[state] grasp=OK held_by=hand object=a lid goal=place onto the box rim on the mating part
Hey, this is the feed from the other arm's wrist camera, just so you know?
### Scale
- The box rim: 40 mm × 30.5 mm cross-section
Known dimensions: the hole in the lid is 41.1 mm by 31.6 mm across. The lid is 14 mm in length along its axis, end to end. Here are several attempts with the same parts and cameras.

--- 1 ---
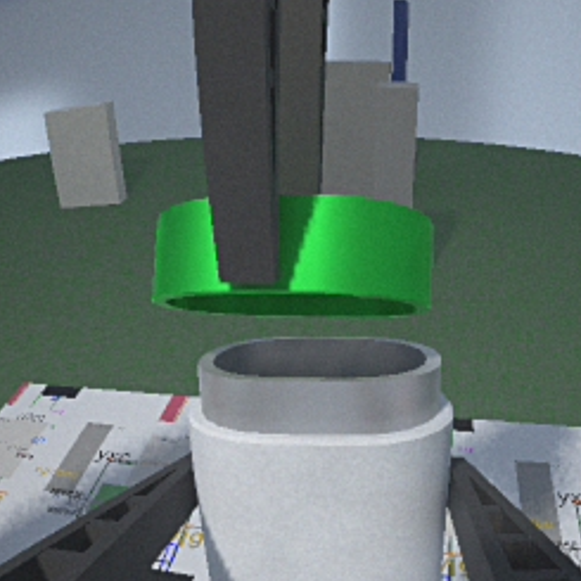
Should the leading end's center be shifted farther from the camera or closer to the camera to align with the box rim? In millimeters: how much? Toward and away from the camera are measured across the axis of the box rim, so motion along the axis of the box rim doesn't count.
closer, 0.8 mm

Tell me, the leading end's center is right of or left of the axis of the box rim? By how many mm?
left, 4.6 mm

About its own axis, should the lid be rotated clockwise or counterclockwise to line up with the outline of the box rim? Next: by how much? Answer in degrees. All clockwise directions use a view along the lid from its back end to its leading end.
counterclockwise, 2°

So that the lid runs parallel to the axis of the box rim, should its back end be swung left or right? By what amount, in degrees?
left, 3°

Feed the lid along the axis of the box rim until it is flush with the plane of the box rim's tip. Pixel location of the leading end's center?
[292, 355]

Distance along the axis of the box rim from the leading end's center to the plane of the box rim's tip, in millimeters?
8.1 mm

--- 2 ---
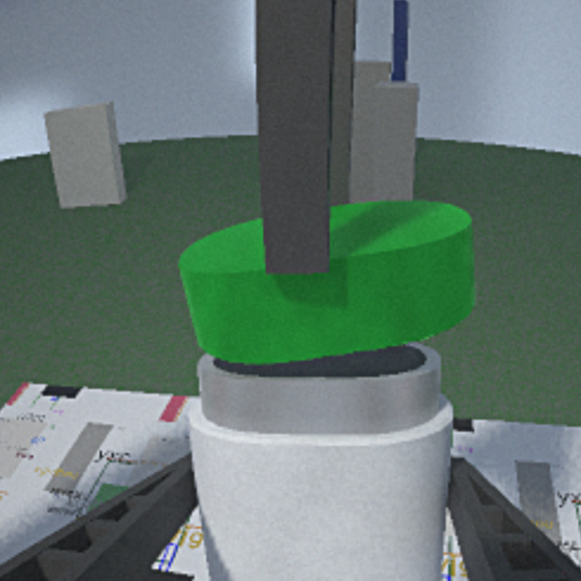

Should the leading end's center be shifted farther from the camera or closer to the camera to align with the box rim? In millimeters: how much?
closer, 0.6 mm

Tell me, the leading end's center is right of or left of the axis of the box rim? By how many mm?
right, 2.6 mm

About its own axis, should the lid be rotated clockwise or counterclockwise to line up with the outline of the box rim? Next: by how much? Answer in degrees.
clockwise, 6°

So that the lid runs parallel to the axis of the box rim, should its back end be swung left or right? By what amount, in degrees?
right, 8°

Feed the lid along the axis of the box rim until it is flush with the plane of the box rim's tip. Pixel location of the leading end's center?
[335, 354]

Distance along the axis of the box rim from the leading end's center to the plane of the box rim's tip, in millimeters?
7.7 mm

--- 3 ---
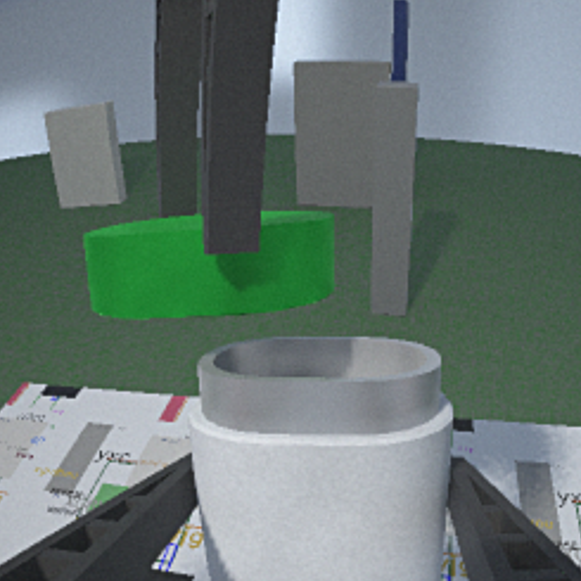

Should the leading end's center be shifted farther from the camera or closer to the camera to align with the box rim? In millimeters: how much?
closer, 14.2 mm

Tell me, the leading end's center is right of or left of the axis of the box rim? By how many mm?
left, 18.4 mm

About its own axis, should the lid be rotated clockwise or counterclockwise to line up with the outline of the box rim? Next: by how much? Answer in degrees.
0°

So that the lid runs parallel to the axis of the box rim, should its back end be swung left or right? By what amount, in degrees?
right, 1°

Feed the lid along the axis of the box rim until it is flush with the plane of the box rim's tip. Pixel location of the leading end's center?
[215, 342]

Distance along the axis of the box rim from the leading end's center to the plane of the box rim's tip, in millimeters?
9.4 mm

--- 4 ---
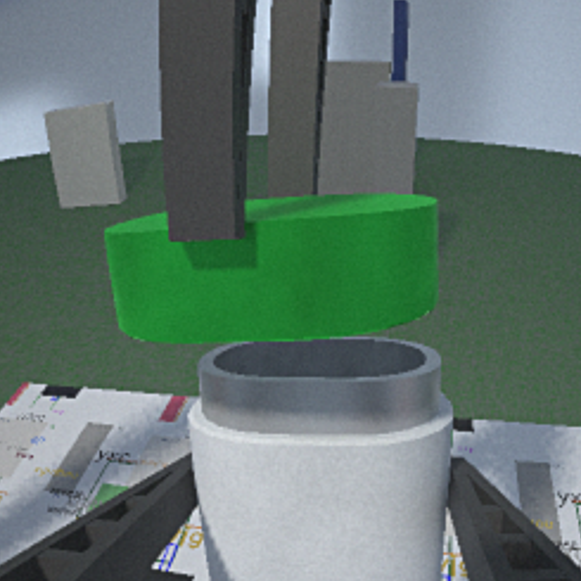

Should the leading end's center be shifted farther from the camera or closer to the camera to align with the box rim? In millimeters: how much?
farther, 10.9 mm

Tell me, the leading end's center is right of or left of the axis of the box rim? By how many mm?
left, 6.4 mm

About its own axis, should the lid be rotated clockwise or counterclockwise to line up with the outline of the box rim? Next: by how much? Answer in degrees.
counterclockwise, 4°

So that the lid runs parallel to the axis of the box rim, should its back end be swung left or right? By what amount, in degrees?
right, 4°

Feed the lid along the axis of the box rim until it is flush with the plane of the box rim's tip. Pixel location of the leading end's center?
[279, 374]

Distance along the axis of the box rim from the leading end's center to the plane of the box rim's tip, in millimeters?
10.7 mm

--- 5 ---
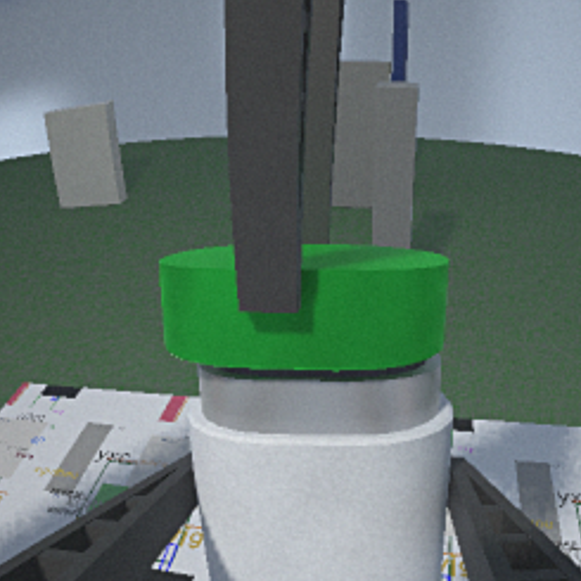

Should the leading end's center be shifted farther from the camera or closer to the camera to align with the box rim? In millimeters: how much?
farther, 0.2 mm

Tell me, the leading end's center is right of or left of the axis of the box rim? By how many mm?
left, 2.5 mm

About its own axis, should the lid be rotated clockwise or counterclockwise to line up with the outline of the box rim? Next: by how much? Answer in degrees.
0°

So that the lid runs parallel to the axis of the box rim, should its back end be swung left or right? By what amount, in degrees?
left, 1°

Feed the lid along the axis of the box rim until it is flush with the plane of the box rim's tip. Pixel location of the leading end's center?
[304, 356]

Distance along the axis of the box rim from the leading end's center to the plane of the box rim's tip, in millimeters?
3.3 mm

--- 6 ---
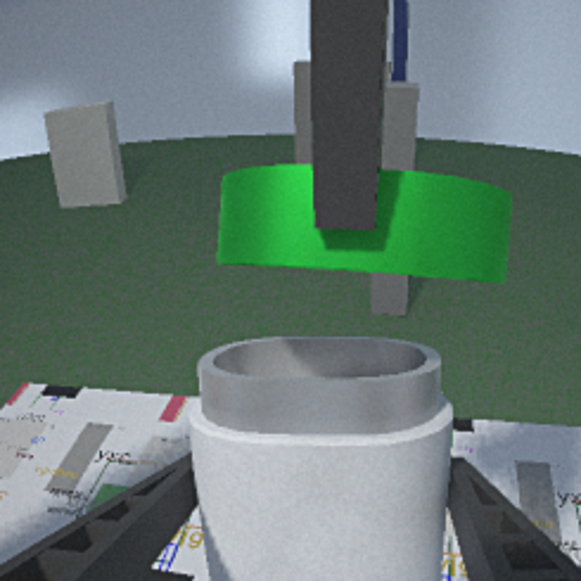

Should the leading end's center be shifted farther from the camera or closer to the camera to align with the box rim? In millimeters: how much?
farther, 0.8 mm

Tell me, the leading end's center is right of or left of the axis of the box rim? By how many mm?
right, 6.8 mm

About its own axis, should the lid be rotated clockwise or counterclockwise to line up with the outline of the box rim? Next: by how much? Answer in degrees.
counterclockwise, 1°

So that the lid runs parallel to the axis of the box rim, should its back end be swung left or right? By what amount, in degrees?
left, 4°

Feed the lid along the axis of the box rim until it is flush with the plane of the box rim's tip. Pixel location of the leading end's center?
[361, 356]

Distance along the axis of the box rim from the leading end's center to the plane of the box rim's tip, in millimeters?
13.9 mm

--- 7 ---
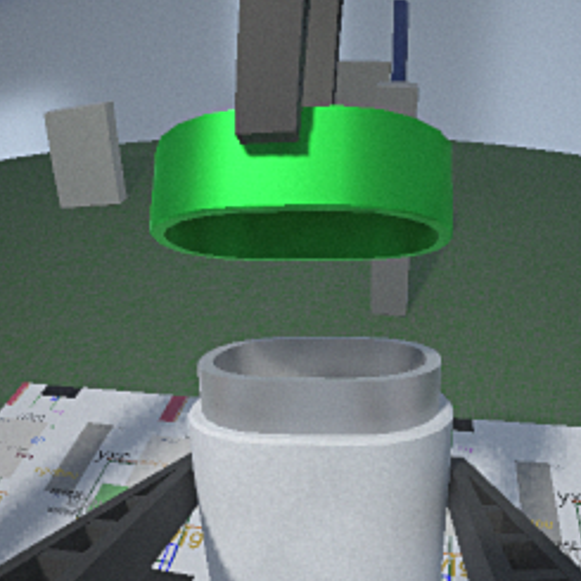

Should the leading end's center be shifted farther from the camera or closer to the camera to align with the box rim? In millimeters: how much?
farther, 4.6 mm

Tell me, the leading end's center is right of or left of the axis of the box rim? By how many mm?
left, 2.7 mm

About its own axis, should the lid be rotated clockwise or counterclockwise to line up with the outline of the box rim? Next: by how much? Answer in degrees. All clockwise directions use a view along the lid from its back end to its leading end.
clockwise, 2°

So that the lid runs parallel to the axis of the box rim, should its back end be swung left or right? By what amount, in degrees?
left, 2°

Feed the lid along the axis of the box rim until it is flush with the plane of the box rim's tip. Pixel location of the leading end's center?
[303, 362]

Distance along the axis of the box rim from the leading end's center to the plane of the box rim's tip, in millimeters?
19.3 mm

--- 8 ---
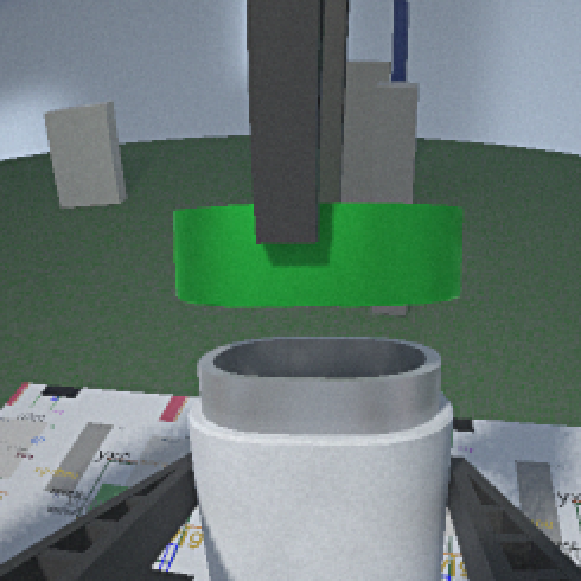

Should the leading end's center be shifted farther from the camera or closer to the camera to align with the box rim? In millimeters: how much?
0.0 mm

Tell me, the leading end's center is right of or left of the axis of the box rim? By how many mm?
0.0 mm

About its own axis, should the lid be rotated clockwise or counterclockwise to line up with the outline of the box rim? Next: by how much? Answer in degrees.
0°

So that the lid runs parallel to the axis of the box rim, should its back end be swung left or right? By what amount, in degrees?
0°

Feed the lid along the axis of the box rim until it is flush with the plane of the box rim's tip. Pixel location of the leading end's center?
[319, 355]

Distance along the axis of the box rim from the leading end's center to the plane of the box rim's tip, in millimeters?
10.8 mm
